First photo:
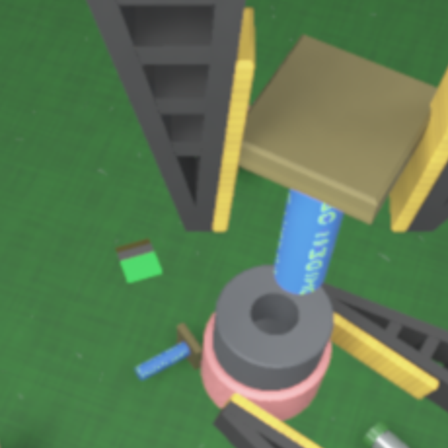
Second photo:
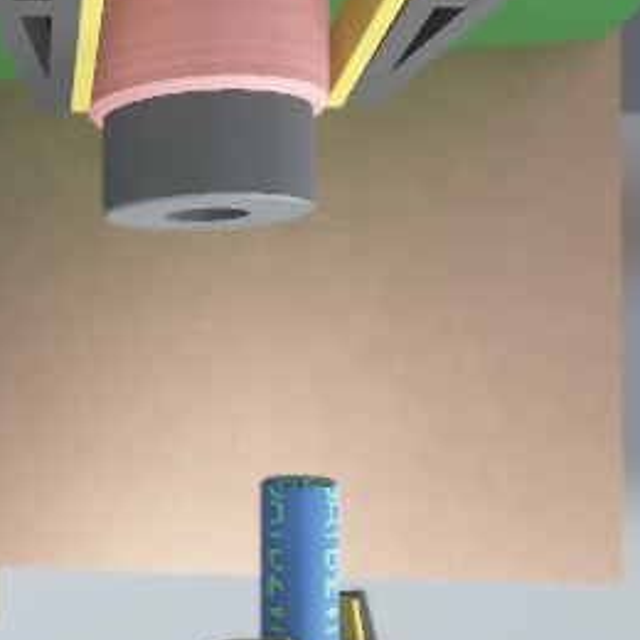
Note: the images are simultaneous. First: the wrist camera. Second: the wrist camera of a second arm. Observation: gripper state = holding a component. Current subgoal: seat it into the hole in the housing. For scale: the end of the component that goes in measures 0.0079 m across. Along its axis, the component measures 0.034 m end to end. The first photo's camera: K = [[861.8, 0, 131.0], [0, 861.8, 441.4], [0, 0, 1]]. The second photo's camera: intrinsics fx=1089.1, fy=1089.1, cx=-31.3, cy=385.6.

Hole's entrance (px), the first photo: [274, 313]
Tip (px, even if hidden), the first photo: [298, 274]
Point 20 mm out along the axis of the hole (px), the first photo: [290, 253]
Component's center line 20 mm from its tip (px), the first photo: [319, 190]
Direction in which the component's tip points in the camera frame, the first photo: [0.04, 0.39, 0.92]
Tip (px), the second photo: [298, 478]
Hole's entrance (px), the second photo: [206, 215]
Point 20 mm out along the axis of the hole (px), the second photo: [207, 397]
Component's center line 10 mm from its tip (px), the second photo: [298, 573]
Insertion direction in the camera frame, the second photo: [-0.01, -1.00, 0.00]
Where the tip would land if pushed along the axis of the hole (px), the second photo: [296, 207]
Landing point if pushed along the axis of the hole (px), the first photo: [275, 359]
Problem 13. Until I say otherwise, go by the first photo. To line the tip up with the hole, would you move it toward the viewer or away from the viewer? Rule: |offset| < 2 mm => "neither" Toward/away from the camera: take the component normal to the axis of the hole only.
Away
